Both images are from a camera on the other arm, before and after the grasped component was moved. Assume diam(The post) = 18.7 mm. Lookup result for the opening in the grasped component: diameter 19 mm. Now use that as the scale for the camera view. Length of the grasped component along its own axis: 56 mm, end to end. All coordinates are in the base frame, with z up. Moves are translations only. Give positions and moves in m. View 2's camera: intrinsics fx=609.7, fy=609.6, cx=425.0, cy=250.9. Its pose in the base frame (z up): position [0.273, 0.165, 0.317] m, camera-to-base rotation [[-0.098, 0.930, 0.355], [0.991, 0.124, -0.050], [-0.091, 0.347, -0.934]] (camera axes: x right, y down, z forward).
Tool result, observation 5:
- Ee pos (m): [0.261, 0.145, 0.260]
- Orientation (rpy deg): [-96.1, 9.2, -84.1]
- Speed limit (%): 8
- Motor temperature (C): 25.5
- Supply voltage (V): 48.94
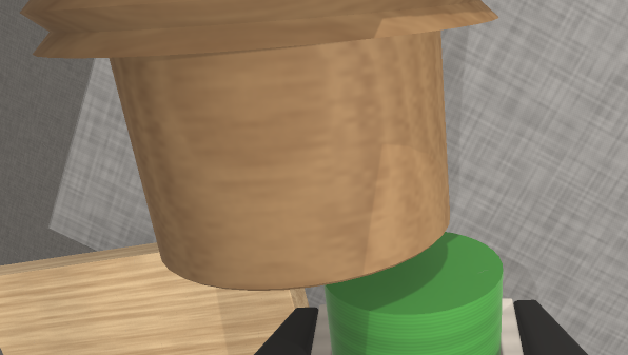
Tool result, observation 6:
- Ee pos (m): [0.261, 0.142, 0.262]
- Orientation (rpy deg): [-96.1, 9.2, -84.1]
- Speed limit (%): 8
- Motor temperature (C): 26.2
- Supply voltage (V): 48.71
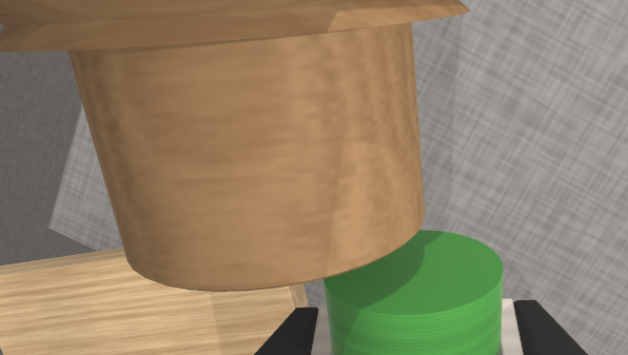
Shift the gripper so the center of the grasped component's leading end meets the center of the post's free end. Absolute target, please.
[0.264, 0.155, 0.260]
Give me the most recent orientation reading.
[-96.1, 9.2, -84.1]
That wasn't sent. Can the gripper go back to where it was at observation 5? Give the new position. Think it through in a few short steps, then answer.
Now at [0.261, 0.142, 0.262]
Move by [0.000, 0.003, -0.002]
x: 0.261 + 0.000 = 0.261
y: 0.142 + 0.003 = 0.145
z: 0.262 - 0.002 = 0.260
Answer: [0.261, 0.145, 0.260]
